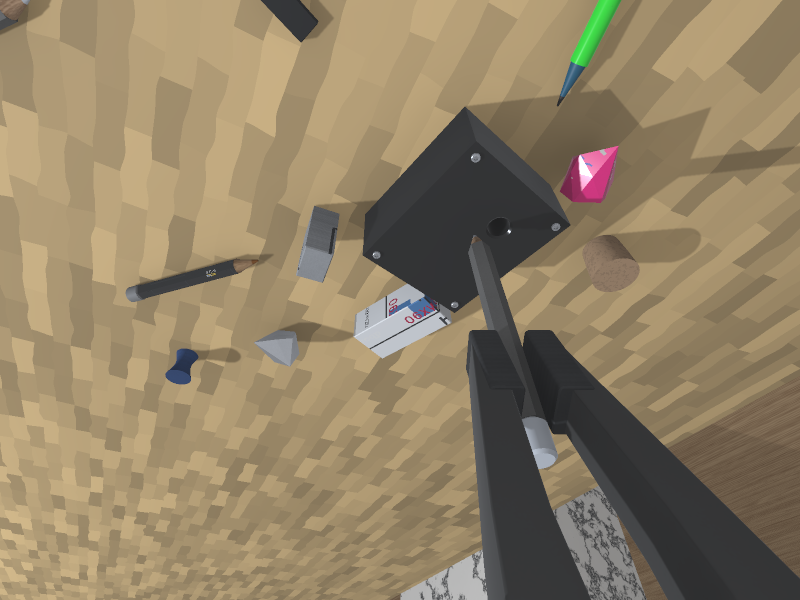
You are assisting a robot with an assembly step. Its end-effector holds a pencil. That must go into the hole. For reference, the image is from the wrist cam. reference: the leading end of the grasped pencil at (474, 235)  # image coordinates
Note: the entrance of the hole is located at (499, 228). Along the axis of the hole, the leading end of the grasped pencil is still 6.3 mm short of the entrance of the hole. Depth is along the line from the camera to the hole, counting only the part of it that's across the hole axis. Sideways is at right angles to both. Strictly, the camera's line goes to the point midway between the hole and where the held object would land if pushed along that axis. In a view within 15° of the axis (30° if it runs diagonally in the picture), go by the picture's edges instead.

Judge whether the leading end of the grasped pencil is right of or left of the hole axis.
Left
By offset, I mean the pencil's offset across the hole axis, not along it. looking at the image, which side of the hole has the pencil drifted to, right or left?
left
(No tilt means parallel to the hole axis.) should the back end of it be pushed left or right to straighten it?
left
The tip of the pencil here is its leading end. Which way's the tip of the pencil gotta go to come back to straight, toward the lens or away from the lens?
Toward
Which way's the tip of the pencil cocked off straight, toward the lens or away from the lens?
Away
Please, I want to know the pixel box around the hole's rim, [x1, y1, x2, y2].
[488, 218, 510, 237]
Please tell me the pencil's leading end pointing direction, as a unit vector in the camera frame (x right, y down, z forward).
[0.00, -0.63, 0.77]
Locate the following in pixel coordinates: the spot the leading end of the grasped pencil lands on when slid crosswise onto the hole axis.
(501, 235)
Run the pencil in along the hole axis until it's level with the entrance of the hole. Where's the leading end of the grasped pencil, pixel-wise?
(472, 228)
